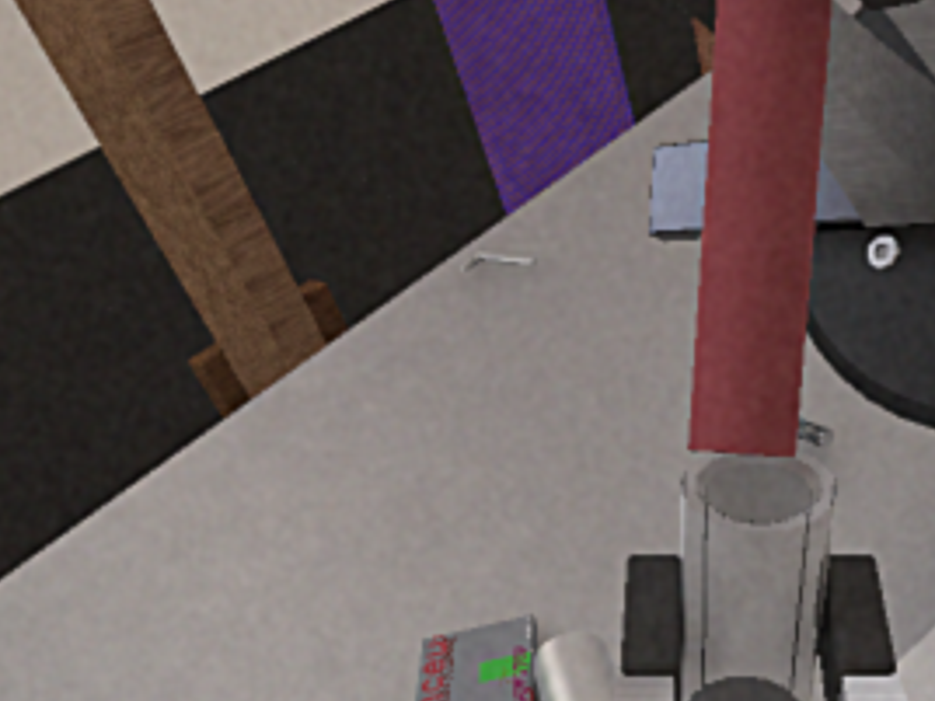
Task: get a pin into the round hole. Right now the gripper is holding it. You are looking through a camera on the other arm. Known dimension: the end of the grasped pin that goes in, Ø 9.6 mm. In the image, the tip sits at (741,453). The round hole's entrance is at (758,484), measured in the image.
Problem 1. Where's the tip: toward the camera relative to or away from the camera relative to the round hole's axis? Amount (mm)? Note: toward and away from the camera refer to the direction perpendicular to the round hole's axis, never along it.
0.0 mm
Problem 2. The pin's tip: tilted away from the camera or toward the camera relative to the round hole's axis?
Toward
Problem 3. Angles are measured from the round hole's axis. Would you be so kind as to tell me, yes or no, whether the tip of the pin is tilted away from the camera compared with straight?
No
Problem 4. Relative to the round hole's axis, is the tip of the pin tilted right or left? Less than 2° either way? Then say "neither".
neither
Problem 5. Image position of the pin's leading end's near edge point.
(742,453)
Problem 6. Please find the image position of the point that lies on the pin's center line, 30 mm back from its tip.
(767,97)
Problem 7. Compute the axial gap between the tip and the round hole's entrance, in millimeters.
3.2 mm
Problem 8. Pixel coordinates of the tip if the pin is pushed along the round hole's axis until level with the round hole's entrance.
(740,483)
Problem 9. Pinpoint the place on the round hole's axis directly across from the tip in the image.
(760,454)
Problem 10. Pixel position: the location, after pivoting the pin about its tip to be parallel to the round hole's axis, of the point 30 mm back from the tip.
(757,87)
